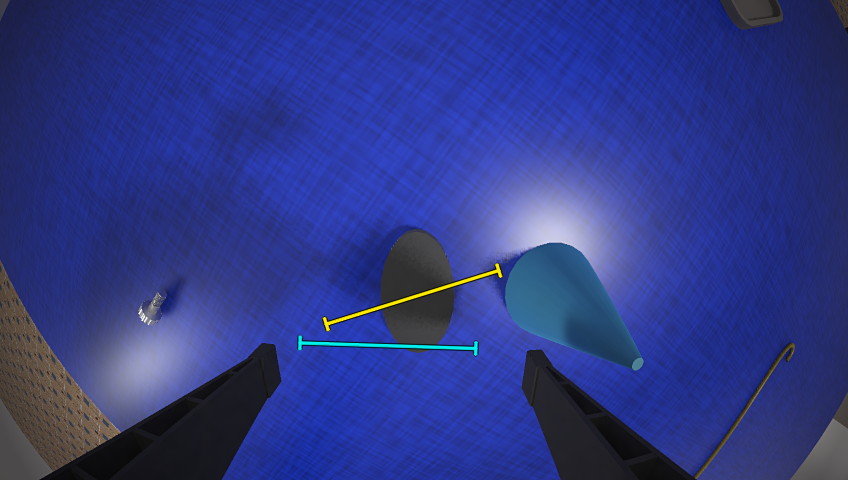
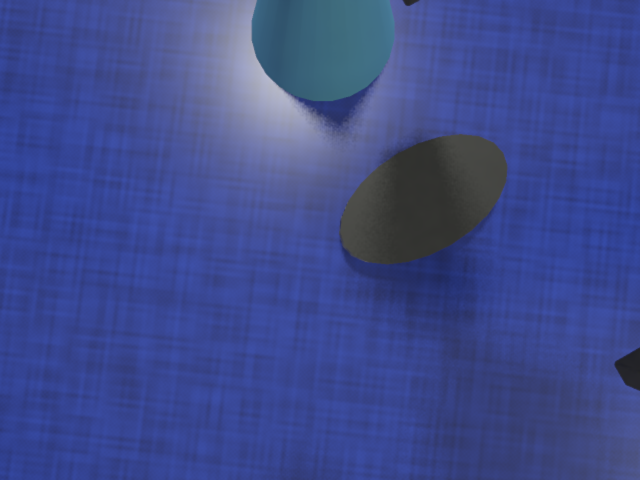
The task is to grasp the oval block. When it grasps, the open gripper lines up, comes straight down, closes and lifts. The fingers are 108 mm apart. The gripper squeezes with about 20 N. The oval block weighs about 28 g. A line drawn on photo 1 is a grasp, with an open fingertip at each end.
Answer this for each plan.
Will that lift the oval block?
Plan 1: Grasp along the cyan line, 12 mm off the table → No
